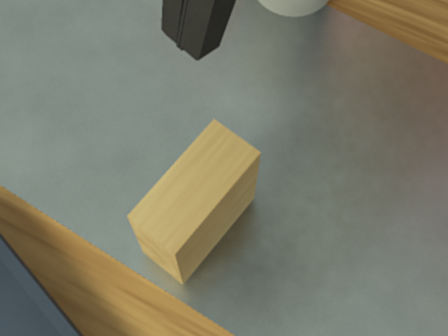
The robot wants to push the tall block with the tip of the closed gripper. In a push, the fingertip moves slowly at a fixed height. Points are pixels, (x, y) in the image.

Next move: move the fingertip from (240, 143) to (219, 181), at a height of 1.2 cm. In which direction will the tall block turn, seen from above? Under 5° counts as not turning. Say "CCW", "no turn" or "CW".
no turn

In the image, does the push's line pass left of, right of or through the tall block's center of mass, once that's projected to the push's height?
Through it

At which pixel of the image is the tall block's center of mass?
(197, 206)

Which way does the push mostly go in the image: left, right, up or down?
down
